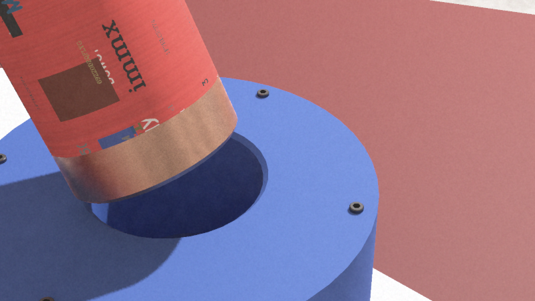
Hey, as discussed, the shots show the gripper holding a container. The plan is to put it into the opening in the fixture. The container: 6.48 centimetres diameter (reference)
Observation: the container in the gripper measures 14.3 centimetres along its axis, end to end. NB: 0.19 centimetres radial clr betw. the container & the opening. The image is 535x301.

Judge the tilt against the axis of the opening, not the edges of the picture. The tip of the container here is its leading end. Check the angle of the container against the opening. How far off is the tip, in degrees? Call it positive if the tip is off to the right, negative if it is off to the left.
+19°
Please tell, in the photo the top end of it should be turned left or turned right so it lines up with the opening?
right
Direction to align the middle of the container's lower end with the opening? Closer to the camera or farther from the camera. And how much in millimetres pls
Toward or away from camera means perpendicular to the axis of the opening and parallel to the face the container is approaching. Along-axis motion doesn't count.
10.0 mm farther
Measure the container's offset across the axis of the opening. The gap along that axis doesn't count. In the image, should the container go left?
No
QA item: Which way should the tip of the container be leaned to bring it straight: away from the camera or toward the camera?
The tip should be leaned 17° away from the camera.
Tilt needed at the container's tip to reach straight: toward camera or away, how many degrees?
Away, 17°
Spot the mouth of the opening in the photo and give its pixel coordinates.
(174, 175)
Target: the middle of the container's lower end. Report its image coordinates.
(157, 157)
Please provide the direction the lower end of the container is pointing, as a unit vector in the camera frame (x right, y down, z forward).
[0.37, 0.85, 0.37]
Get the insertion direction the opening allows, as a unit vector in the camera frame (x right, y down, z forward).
[0.00, 0.79, 0.61]
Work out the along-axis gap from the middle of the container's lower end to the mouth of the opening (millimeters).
16.7
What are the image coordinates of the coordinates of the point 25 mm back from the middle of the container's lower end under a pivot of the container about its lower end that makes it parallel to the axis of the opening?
(151, 99)
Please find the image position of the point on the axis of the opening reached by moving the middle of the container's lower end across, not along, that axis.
(170, 139)
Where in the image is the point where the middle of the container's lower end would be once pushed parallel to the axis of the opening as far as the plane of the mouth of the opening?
(162, 192)
